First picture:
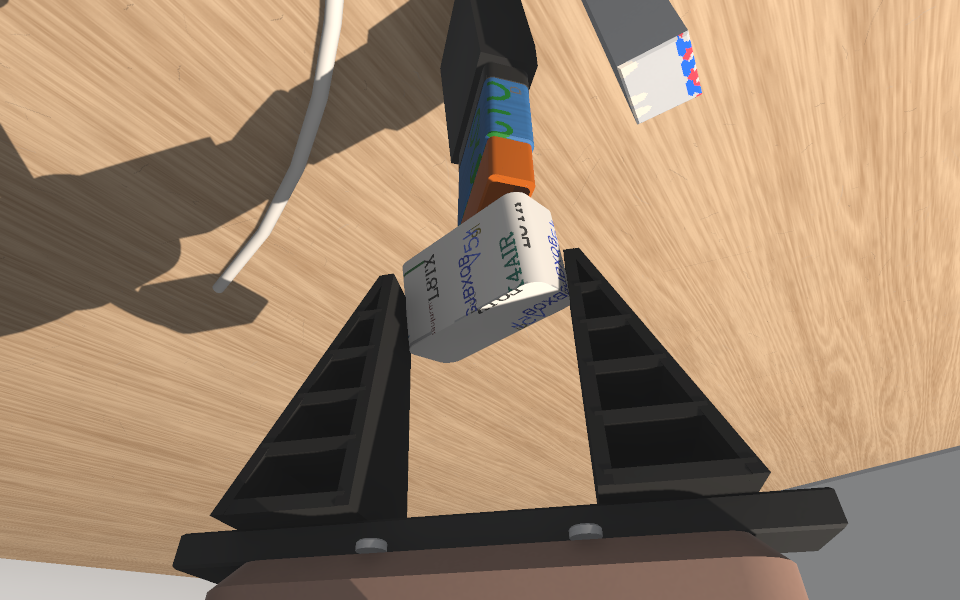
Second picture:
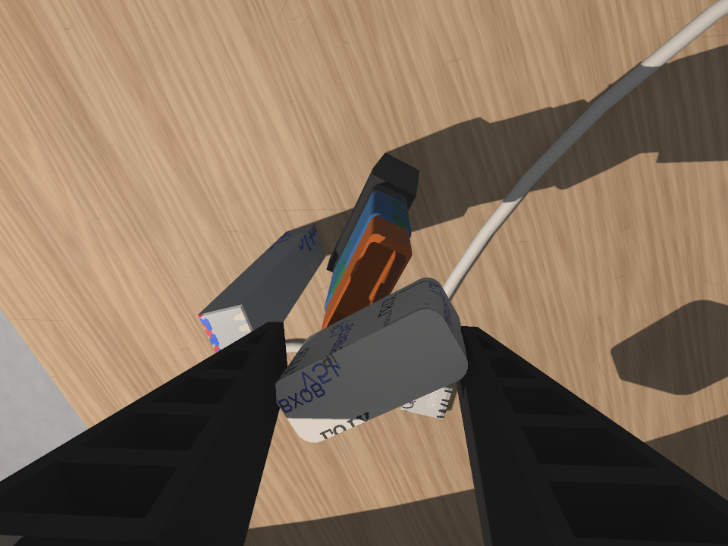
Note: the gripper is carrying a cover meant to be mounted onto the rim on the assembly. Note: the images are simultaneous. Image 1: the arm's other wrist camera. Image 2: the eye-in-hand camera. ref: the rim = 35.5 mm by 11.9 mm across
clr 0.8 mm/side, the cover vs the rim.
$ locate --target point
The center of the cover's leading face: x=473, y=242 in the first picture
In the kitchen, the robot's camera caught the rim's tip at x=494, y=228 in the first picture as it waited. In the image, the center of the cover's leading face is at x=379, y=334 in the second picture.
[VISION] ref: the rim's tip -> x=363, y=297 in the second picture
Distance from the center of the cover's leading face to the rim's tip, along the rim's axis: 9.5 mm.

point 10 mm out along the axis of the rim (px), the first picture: x=494, y=256
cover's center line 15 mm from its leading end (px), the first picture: x=482, y=294
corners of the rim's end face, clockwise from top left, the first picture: x=490, y=172, x=537, y=182, x=497, y=274, x=457, y=268
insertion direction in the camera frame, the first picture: [0.00, -0.79, 0.61]
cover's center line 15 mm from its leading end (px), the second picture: x=371, y=361
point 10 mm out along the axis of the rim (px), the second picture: x=362, y=315
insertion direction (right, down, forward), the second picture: [0.04, -0.42, 0.91]
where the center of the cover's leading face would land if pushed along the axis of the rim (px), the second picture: x=379, y=315
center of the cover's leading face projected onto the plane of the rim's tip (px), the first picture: x=473, y=215
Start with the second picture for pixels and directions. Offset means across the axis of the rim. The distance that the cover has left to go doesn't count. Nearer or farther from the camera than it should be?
farther
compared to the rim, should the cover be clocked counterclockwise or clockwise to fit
counterclockwise
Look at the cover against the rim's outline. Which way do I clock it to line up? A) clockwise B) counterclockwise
B
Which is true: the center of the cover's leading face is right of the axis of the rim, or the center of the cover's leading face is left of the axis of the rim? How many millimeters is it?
4.6 mm right
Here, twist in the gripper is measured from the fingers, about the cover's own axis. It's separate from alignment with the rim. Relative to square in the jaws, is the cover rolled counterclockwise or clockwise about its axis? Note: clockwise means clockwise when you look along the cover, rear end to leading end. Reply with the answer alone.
counterclockwise
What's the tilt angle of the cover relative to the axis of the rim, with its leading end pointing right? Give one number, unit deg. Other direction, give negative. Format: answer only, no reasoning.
6.5
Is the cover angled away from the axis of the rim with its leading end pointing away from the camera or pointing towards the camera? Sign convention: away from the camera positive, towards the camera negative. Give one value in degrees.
9.8
